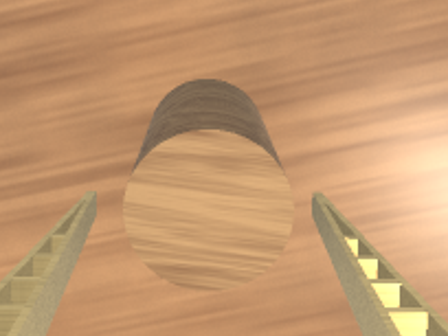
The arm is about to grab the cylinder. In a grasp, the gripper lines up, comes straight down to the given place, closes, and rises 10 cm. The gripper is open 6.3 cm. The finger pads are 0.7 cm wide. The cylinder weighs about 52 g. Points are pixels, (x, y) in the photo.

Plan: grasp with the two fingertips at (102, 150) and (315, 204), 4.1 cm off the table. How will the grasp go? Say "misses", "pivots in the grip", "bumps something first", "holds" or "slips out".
holds
